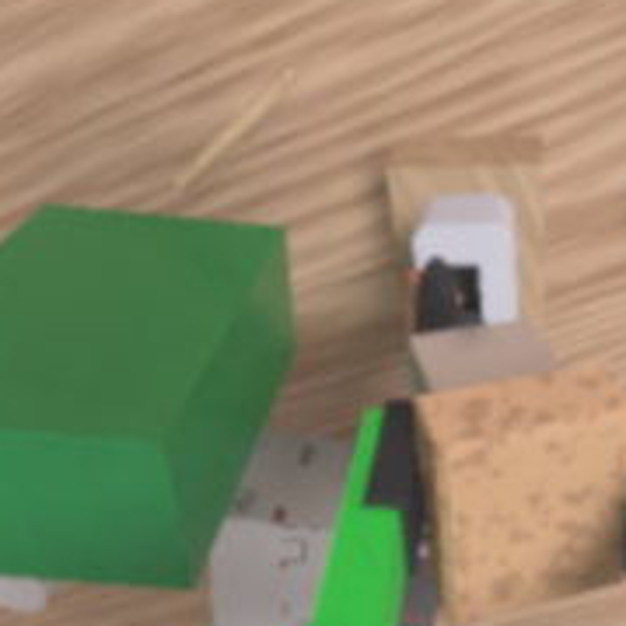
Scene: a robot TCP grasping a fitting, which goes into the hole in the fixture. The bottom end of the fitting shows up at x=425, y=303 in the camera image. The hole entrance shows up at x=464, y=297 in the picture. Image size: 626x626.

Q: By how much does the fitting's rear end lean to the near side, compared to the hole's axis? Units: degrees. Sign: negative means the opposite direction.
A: 7
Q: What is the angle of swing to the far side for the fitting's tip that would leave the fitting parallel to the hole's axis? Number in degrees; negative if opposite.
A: -7
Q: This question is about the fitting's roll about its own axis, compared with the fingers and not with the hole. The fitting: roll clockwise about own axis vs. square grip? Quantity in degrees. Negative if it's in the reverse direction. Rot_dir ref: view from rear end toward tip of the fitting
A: 0
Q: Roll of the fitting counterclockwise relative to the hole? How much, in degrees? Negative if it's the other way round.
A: -3
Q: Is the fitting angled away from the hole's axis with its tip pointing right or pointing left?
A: Left
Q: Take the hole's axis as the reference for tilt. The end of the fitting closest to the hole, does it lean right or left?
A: It leans left.
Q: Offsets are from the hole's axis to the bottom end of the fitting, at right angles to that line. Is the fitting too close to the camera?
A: Yes.
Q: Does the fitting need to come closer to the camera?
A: No.
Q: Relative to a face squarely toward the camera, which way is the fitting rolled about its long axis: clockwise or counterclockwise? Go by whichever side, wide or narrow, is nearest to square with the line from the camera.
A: Clockwise
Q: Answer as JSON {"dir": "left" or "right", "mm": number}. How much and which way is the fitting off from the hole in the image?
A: {"dir": "left", "mm": 8.3}
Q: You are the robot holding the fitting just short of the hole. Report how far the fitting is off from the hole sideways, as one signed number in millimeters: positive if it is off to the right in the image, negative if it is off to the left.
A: -8.3 mm
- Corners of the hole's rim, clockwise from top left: x=442, y=264, x=479, y=263, x=484, y=329, x=449, y=330
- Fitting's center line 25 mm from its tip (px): x=456, y=361
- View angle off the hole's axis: 31 deg
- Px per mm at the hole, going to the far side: 3.6
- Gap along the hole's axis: 15.2 mm
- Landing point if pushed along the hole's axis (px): x=432, y=269
